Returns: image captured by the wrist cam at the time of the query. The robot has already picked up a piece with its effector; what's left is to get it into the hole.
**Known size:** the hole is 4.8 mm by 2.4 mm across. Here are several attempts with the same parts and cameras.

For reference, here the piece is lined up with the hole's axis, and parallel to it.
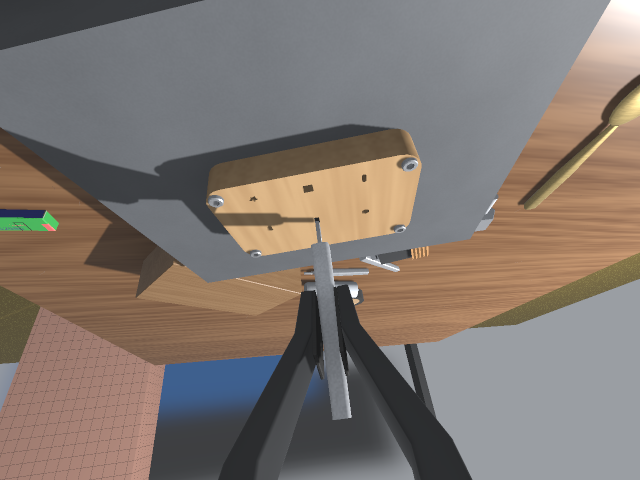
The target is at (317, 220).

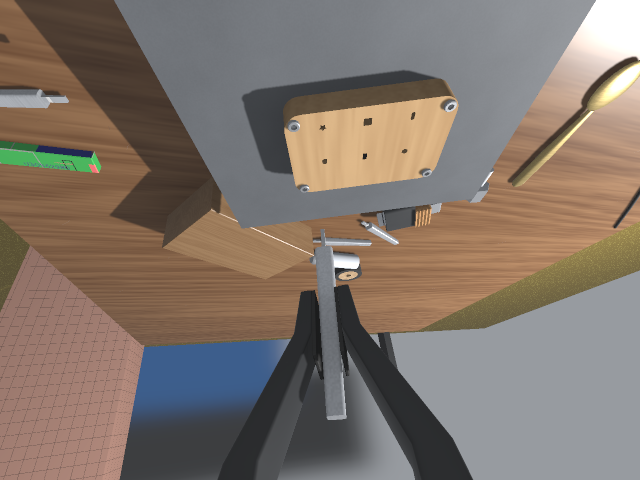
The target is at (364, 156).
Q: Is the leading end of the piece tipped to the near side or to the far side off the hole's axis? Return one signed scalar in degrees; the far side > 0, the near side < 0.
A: 11

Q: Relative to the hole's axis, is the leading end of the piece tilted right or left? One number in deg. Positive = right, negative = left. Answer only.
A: 1

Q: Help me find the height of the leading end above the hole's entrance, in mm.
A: 50 mm
